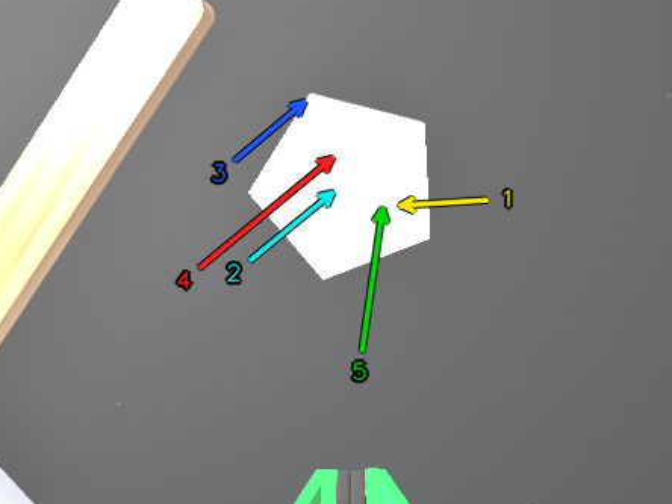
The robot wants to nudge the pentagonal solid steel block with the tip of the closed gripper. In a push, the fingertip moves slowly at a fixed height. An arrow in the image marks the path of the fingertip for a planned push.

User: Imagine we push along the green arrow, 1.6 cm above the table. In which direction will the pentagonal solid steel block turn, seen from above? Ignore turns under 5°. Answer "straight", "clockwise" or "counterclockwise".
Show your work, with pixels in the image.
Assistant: The push goes from [362, 350] to [382, 208].
In the image, it goes mostly up.
The center of mass is at [347, 182].
The push's line passes right of the center of mass.
Pushing up, right of the center of mass, turns it counterclockwise.
Answer: counterclockwise
